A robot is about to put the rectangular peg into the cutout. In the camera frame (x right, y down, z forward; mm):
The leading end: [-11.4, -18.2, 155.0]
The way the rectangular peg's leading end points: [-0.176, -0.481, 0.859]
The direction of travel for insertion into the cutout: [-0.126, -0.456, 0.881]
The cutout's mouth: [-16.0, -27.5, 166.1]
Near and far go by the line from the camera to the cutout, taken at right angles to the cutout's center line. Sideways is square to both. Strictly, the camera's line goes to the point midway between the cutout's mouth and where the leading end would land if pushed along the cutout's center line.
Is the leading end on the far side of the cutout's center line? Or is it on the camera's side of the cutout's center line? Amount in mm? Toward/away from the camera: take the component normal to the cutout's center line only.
Far side, 3.4 mm
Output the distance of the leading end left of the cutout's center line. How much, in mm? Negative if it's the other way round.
-2.5
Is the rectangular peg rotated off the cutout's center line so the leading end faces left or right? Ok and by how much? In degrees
Left, 2.7°
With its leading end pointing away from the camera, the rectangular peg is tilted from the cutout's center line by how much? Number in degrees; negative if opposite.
-2.2
